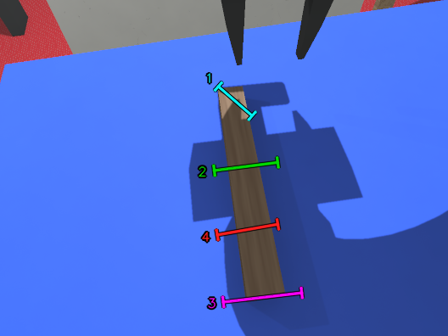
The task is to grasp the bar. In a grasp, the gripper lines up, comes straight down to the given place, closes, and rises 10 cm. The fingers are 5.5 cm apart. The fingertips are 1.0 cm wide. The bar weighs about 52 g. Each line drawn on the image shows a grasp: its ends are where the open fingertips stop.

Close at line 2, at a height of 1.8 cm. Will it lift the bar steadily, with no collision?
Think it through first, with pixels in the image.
Open fingertips: (214, 170) and (277, 162)
Way in: clear.
Between the pads: nothing. They close 0.2 cm short of it.
Answer: No
